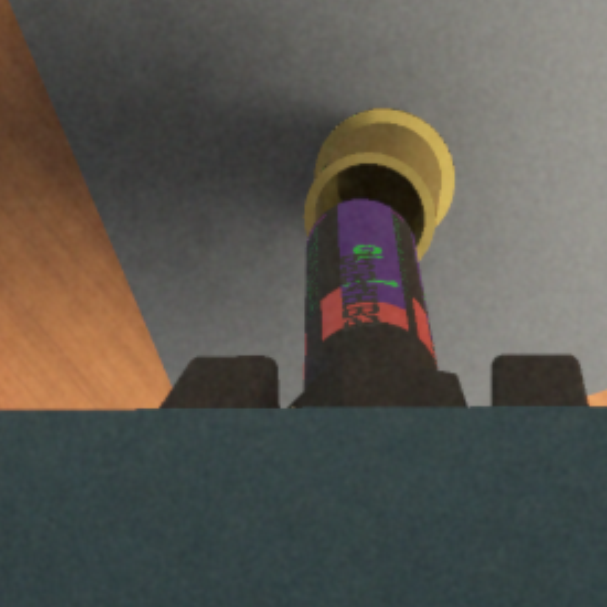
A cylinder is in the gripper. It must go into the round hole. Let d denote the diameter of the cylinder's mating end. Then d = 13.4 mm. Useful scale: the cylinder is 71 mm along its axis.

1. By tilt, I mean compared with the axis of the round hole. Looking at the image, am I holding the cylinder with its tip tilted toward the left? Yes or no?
Yes
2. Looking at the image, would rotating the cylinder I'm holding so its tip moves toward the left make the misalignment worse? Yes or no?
Yes
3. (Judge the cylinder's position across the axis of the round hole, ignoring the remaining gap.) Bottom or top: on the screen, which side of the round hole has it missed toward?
bottom
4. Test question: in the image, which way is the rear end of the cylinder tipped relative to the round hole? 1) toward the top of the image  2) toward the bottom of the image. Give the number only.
2
